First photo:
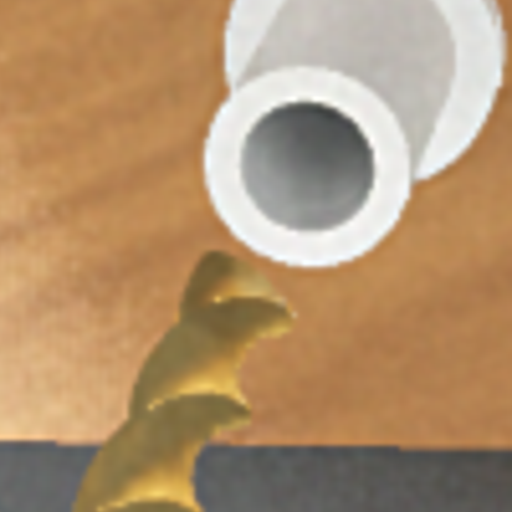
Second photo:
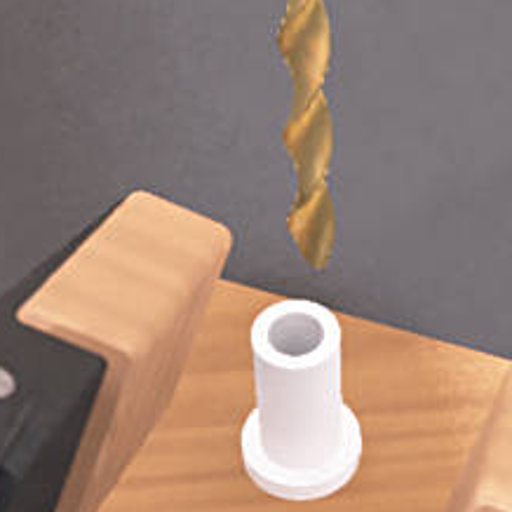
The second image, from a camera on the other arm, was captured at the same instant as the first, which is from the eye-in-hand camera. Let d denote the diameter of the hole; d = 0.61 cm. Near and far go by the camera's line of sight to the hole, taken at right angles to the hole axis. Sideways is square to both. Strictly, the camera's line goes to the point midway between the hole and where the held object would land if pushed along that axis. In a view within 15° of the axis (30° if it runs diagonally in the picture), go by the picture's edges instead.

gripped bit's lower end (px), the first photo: (245, 292)
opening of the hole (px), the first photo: (307, 167)
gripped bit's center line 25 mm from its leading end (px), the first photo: (147, 492)
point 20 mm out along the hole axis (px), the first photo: (239, 305)
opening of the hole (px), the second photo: (295, 334)
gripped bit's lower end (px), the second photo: (312, 252)
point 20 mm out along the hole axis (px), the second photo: (289, 204)
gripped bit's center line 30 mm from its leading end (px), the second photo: (303, 31)
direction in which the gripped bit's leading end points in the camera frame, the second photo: [-0.07, 0.64, 0.76]
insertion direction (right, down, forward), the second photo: [-0.07, 0.64, 0.76]
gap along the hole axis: 10.9 mm
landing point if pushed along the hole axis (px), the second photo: (314, 320)
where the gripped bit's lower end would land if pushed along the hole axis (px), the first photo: (282, 218)
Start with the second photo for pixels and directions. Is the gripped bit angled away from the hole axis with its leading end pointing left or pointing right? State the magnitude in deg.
0.0°
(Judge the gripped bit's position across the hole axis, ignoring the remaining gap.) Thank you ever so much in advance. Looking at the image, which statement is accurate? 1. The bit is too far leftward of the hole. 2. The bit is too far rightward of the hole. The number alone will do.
2
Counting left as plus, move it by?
2.0 mm
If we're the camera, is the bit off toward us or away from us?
away from us
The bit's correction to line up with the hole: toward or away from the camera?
Toward
